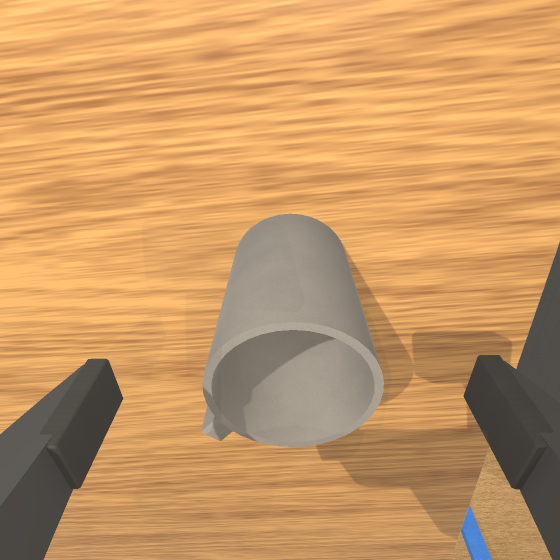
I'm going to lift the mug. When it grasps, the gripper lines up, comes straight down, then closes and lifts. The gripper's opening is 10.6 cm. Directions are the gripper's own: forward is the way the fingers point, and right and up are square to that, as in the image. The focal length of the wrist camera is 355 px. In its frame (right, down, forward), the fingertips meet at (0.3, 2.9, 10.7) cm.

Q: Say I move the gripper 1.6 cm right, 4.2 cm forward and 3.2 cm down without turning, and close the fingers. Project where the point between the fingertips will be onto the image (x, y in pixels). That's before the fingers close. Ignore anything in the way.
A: (325, 355)

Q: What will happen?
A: It's held firmly, and lifts cleanly.
